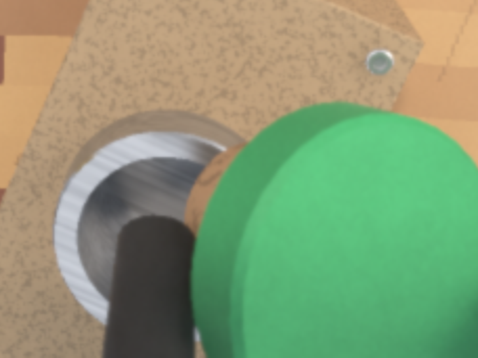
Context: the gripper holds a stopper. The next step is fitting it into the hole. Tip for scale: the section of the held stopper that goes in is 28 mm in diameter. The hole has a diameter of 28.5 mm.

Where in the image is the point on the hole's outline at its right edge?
[257, 244]
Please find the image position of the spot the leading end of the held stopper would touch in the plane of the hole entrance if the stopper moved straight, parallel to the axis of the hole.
[249, 188]
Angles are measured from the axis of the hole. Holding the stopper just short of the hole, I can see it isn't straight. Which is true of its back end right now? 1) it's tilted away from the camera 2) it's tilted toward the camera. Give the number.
2
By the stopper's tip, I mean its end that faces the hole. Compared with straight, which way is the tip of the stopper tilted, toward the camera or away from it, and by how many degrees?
Away from the camera, 15°
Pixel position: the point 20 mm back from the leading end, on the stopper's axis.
[332, 262]
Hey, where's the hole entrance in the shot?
[166, 241]
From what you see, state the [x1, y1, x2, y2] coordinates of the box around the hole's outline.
[76, 156, 257, 323]
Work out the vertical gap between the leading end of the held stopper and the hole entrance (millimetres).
9
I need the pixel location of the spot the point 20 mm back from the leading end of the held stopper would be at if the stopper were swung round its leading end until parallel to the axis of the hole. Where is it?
[259, 307]
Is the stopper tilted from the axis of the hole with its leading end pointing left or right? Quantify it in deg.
27 degrees left
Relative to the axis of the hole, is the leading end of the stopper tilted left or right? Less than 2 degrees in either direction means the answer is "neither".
Left
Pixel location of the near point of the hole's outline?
[166, 156]
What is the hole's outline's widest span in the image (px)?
181
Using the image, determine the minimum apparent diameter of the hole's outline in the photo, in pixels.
165
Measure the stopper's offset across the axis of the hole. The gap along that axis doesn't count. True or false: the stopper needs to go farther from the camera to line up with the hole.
True
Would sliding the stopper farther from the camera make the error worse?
No
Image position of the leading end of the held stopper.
[251, 218]
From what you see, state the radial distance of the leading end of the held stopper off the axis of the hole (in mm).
16
